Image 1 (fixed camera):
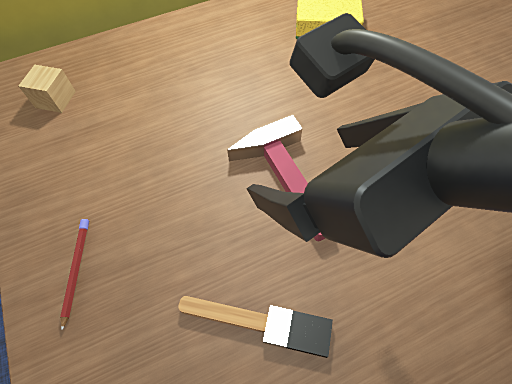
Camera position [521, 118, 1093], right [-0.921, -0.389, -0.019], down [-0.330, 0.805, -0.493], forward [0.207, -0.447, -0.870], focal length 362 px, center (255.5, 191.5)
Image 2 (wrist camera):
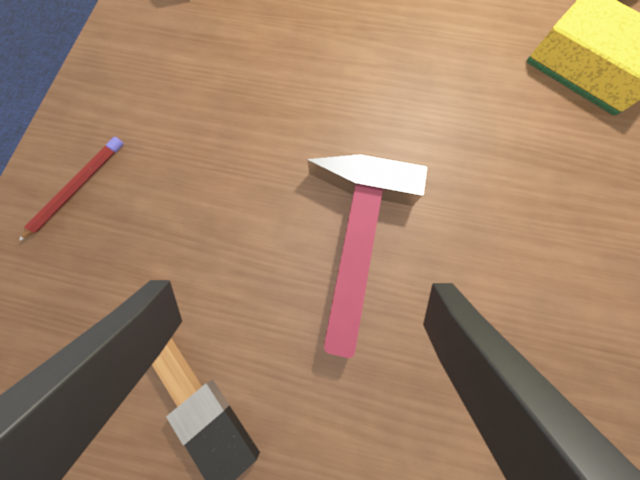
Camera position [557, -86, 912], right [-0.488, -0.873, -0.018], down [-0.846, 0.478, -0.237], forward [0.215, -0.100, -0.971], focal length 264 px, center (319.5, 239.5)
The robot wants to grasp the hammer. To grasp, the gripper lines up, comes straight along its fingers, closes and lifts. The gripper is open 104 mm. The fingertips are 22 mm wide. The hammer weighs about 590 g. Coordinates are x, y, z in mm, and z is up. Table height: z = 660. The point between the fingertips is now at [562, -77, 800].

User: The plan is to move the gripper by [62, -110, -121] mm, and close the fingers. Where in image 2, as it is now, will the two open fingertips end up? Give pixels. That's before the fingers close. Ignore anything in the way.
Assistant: [328, 187] and [438, 187]

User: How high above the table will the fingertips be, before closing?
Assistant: 19 mm

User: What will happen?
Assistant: It's held firmly, and lifts cleanly.
